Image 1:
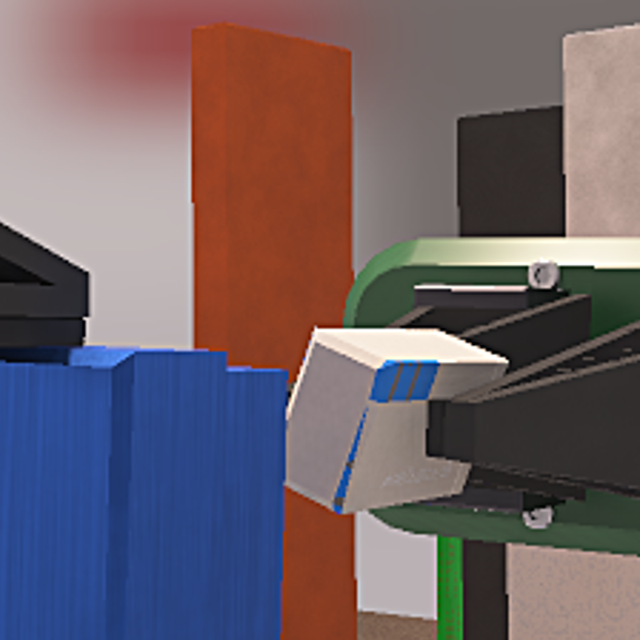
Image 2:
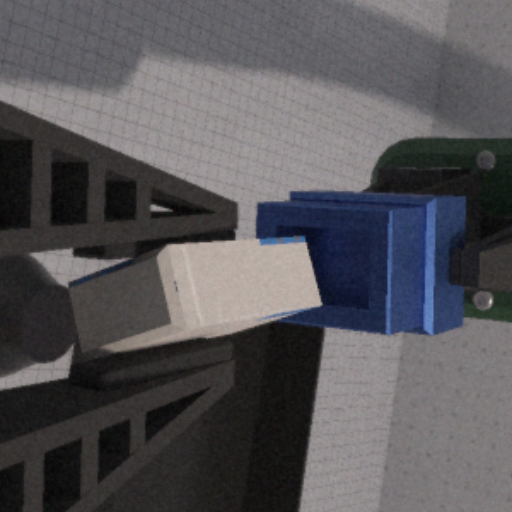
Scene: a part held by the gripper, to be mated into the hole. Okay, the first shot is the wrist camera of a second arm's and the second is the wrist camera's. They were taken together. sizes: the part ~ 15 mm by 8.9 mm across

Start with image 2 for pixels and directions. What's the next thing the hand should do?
Turn the part 20° clockwise, as seen from its back end. Move the part 1.6 mm toward the top of the picture and 6.6 mm to the far side. Then push it straight in.
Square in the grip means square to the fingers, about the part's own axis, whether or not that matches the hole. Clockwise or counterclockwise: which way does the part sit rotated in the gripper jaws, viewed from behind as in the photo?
Counterclockwise
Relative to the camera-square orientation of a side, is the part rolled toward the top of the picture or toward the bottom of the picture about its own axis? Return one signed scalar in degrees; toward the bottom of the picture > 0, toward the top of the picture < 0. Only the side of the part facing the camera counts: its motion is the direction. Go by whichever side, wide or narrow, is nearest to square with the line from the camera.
-9
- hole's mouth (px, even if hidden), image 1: [188, 516]
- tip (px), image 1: [322, 421]
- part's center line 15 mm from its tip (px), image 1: [398, 415]
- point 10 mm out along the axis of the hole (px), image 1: [252, 506]
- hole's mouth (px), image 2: [319, 266]
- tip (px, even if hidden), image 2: [270, 285]
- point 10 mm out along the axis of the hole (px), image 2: [281, 271]
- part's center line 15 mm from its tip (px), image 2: [195, 295]
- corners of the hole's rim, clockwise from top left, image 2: [272, 224], [370, 231], [368, 309], [270, 298]
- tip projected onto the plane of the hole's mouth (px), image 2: [357, 270]
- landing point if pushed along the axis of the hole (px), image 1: [188, 431]
